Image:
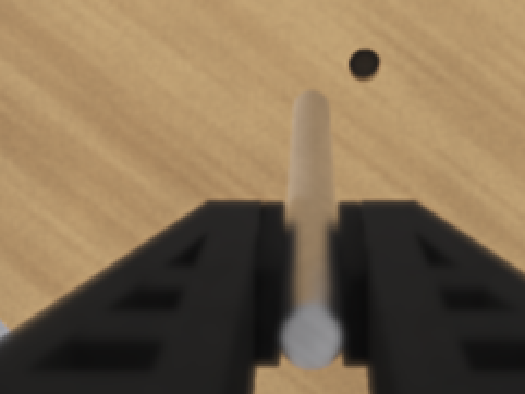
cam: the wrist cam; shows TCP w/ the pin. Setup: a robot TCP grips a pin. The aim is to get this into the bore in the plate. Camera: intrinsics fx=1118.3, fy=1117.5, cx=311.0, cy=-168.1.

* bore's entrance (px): [364, 65]
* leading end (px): [311, 108]
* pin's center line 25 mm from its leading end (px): [311, 175]
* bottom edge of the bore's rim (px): [364, 81]
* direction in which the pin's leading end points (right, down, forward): [0.00, 0.00, 1.00]

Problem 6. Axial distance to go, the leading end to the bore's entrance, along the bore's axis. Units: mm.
Unclear when looking along the axis: about 16 to 32 mm. A look from the side would settle it.
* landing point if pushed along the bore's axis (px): [311, 62]

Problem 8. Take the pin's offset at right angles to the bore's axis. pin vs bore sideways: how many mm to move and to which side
7 mm, right
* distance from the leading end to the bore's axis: 7 mm
